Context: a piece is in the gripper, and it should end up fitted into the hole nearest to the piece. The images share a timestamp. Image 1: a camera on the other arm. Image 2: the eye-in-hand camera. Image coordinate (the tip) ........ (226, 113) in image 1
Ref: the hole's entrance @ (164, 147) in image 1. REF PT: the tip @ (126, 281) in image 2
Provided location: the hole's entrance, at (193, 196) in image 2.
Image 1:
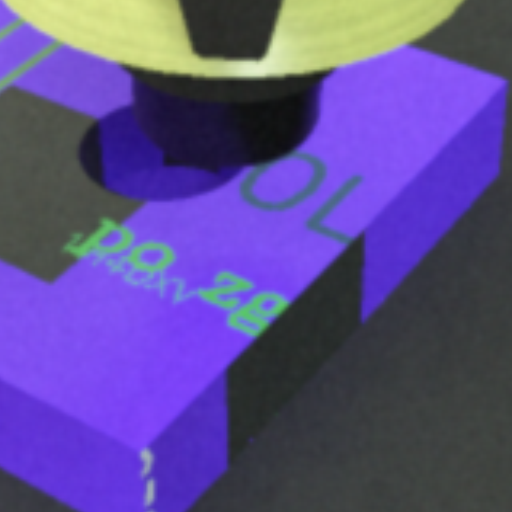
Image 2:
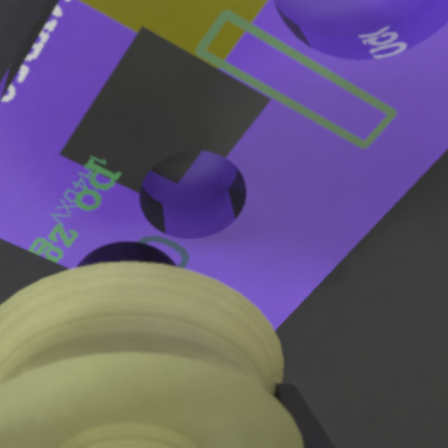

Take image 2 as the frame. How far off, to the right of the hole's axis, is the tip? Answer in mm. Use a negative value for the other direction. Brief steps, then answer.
Tip at (126, 281), hole at (193, 196)
Gap along the axis ≈ 14.2 mm
Pushed straight in, it lands at (125, 232)
Its miss has a component of 71.0 px to the left
Scale that way ≈ 5.15 px/mm
Offset = 71.0 / 5.15 = 13.8 mm
Final answer: -13.8
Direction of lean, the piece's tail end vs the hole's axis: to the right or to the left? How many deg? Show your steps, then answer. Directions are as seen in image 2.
Tip at (126, 281)
30 mm back along its center line: (127, 424)
If it were straight, that would be at (131, 418)
The difference has a component of 4.6 px to the left
At about 6.81 px/mm, that's 4.6 / 6.81 = 0.7 mm
Its tail end leans asin(0.7 / 30) = 1° that way, so its tip points to the right
Final answer: Left, 1 degree
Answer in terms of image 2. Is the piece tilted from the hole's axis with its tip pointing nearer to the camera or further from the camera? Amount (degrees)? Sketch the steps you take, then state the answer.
Tip at (126, 281)
30 mm back along its center line: (127, 424)
If it were straight, that would be at (131, 418)
The difference has a component of 5.5 px further from the camera
At about 4.55 px/mm, that's 5.5 / 4.55 = 1.2 mm
Its tail end leans asin(1.2 / 30) = 2° that way, so its tip points nearer to the camera
Final answer: Nearer, 2 degrees
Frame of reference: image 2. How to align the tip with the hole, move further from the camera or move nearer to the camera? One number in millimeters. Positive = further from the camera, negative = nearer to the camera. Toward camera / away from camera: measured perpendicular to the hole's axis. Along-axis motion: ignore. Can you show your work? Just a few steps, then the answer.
Image 2: tip at (126, 281), hole at (193, 196)
Image 1: tip at (226, 113), hole at (164, 147)
Let g be the gap along the axis, d the offset away from image 2's camera, and s the offset to the right in image 2
s ≈ -13.8 mm
In image 2 it looks 13.1 mm out along the axis: 0.58 g + 0.81 d + 0.07 s = 13.1
In image 1 it looks 3.3 mm out along the axis: 0.81 g - 0.02 d + 0.59 s = 3.3
Solving: g = 14.3 mm, d = 7.1 mm
Final answer: -7.1
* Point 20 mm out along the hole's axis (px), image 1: (156, 2)
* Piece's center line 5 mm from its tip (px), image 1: (227, 74)
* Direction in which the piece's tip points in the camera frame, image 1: [0.02, 0.76, 0.65]
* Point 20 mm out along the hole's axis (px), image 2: (204, 264)
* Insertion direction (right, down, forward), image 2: [-0.03, -0.52, 0.85]
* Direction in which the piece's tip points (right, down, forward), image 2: [-0.02, -0.55, 0.83]
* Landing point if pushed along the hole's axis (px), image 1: (229, 218)
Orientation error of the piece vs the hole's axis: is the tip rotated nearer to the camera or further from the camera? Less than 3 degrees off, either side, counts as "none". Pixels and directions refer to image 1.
none
